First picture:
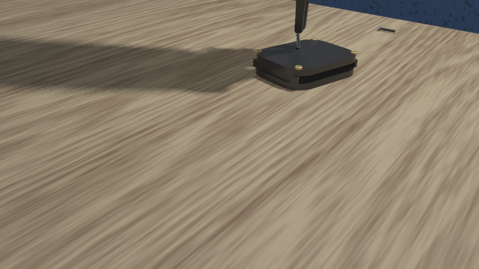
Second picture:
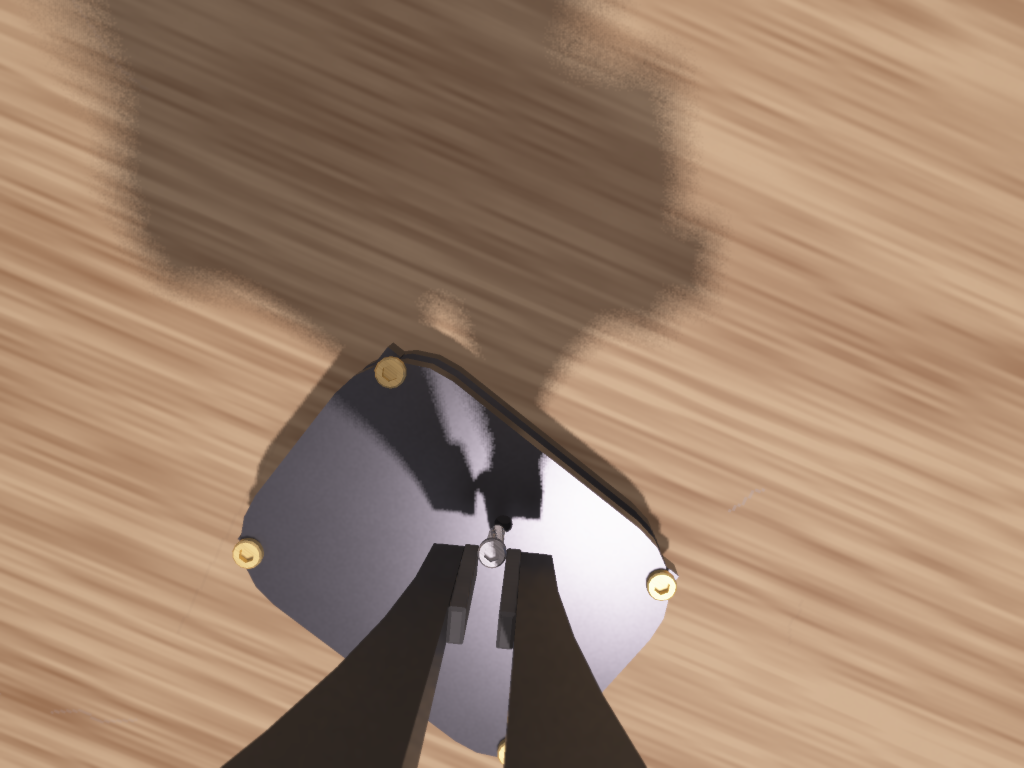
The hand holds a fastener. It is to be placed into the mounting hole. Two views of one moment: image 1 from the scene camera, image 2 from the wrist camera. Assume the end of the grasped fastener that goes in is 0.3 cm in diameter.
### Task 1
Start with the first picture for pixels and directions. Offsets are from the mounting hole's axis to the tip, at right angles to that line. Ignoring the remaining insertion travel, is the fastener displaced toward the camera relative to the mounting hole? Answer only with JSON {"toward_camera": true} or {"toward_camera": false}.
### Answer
{"toward_camera": true}
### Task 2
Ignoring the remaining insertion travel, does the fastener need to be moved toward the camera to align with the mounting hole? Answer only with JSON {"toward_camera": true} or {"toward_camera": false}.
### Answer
{"toward_camera": false}
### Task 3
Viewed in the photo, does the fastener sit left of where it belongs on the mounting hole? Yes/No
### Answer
No
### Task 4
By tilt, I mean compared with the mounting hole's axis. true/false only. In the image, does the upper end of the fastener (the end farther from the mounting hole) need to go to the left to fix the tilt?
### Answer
false
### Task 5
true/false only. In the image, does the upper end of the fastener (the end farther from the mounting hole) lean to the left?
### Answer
true
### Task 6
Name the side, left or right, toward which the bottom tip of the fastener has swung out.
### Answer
right
